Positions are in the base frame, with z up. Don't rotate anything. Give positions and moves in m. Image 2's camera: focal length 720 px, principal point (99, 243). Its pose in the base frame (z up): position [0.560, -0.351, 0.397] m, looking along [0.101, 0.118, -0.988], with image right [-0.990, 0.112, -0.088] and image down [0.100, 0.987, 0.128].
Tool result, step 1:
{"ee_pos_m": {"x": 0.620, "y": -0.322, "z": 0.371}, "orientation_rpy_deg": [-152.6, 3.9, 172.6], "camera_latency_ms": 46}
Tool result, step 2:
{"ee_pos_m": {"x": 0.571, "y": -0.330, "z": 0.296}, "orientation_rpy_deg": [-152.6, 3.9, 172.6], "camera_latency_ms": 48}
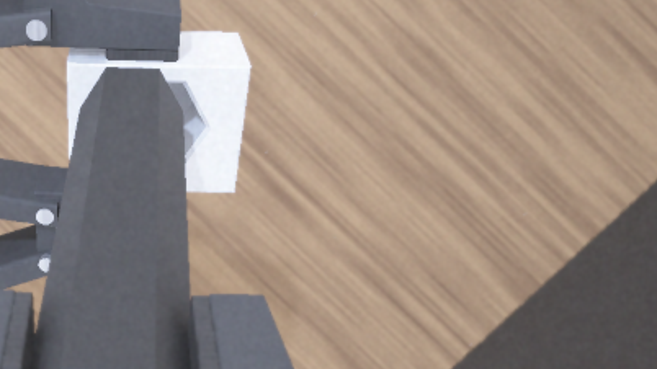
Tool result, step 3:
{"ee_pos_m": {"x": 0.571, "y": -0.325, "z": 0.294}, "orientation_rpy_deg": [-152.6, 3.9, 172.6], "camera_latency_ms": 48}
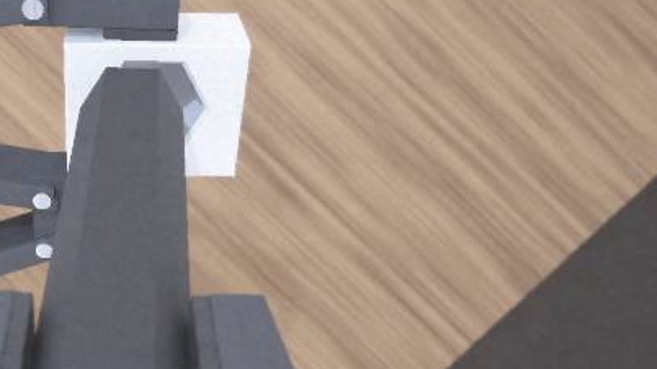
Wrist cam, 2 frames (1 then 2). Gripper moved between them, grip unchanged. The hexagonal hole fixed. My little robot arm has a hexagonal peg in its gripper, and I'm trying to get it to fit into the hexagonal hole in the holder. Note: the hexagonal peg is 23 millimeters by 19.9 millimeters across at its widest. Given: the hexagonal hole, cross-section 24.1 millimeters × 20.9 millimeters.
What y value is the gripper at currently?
-0.325 m
